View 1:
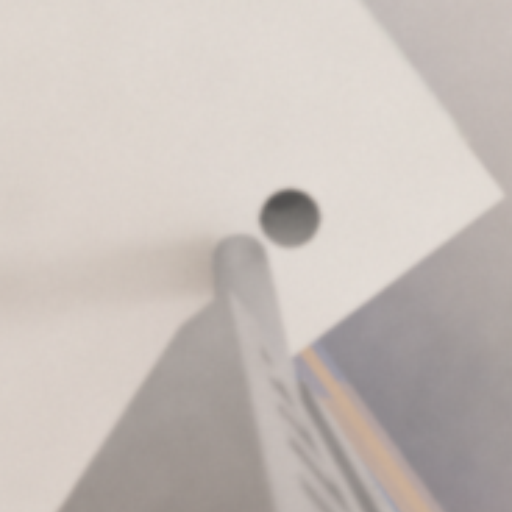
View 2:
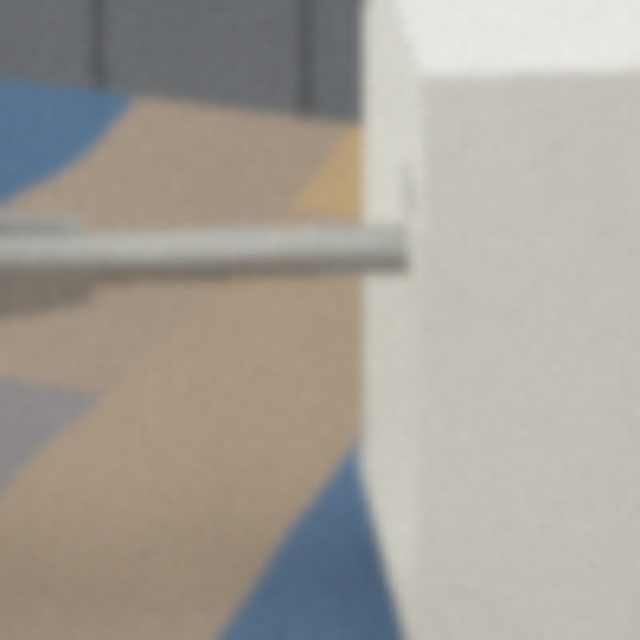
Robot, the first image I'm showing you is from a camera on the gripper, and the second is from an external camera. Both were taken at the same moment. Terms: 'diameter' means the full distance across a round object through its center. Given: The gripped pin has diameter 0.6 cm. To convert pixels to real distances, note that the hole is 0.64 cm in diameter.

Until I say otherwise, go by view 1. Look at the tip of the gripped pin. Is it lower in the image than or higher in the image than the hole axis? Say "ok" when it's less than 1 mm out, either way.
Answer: lower
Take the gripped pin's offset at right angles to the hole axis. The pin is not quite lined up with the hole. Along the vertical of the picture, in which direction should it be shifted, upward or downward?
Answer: Upward
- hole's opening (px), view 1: (290, 218)
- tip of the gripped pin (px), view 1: (240, 261)
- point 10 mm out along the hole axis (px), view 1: (296, 240)
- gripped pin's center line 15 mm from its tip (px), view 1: (246, 298)
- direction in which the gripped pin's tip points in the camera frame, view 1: [0.00, -0.28, 0.96]
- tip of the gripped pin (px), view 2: (406, 248)
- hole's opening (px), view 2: (408, 192)
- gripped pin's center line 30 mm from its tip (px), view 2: (149, 256)
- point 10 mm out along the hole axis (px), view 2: (322, 194)
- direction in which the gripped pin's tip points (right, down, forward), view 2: [0.99, -0.05, 0.12]
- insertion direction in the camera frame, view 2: [0.99, -0.05, 0.12]
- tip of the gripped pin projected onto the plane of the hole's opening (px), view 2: (408, 248)
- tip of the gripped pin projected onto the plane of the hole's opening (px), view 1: (240, 261)
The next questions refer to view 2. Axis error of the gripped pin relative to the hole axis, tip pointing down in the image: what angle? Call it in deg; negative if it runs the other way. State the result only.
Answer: 0
